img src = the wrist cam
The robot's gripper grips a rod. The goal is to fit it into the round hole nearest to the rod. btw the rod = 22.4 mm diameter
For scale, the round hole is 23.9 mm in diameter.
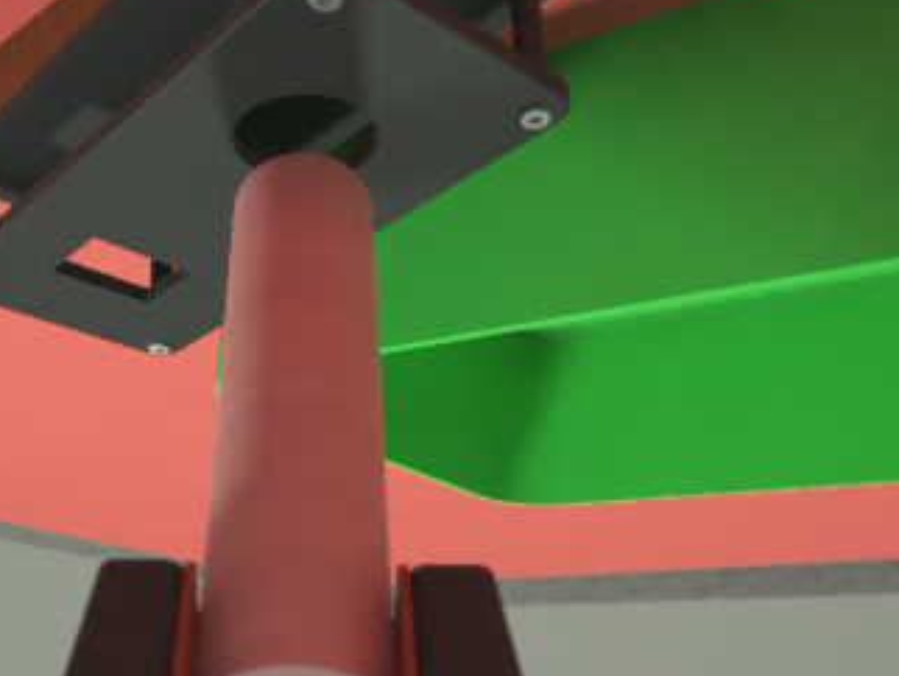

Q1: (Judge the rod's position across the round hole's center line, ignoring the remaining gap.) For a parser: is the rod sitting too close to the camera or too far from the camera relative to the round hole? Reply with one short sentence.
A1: It is too far from the camera.
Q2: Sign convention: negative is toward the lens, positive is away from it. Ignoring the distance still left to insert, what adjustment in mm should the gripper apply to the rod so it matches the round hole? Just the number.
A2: -3.1
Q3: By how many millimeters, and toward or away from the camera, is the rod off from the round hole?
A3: 3.1 mm away from the camera.
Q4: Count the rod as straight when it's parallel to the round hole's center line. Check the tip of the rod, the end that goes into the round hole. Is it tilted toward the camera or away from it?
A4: Away from it
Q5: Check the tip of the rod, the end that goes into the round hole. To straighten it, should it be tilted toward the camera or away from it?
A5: Toward the camera
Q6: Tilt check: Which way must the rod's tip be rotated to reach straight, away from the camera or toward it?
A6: The tip must be rotated 25° toward the camera.
